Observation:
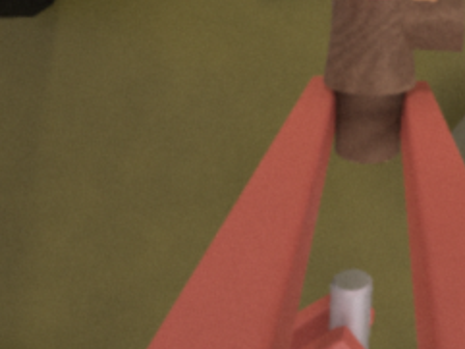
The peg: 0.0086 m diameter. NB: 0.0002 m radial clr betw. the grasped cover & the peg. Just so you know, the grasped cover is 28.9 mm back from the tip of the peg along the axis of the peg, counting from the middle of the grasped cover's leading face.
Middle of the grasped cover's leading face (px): (367,150)
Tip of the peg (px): (352,279)
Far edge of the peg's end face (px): (353,269)
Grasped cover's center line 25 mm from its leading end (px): (372,28)
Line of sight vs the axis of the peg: 55.4°
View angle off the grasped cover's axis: 65.9°
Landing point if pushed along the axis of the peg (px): (359,280)

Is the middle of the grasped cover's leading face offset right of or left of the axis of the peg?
Right

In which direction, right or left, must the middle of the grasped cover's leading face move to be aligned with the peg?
Left

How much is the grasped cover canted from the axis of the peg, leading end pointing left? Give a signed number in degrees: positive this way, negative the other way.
-1.2

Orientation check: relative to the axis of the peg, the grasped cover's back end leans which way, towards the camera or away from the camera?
Towards

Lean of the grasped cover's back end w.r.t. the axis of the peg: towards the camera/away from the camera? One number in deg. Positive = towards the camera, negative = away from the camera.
+2.0
